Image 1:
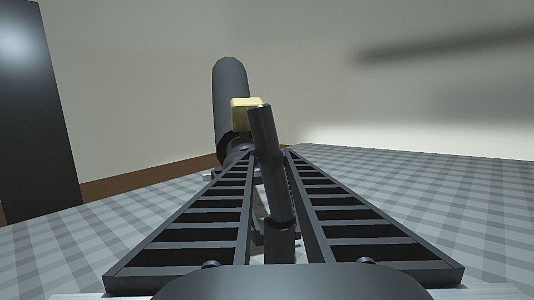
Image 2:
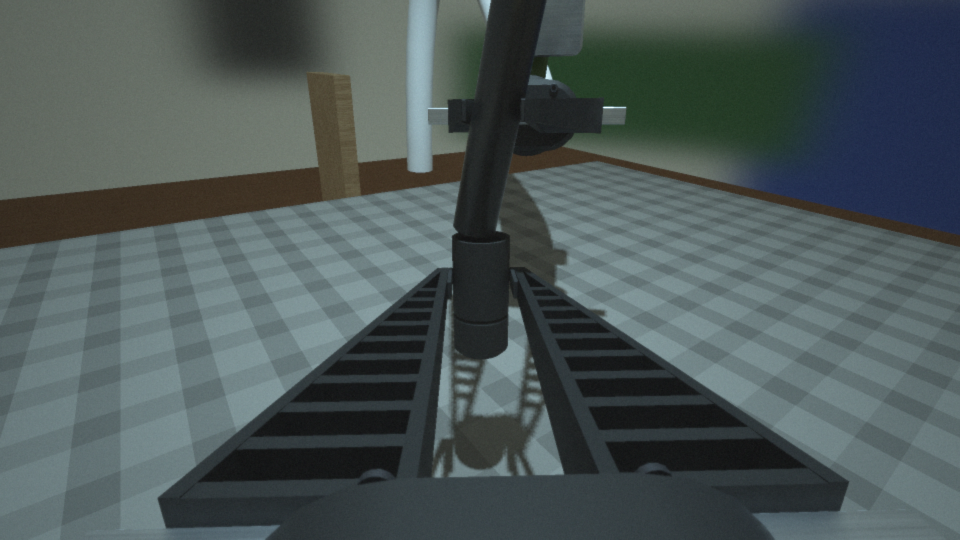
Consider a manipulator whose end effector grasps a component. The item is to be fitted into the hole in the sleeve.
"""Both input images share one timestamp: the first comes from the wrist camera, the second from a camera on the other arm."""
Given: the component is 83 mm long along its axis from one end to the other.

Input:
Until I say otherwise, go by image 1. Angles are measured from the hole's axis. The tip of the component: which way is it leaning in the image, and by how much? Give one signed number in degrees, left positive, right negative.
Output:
-13°
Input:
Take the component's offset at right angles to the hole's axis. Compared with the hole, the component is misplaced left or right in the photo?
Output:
Right
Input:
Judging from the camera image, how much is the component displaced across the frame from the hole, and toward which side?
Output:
2.9 mm toward the right
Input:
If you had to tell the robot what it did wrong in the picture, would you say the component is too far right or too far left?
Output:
I'd say it's too far right.
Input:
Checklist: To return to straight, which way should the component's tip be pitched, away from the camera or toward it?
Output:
The tip should be pitched 8° away from the camera.
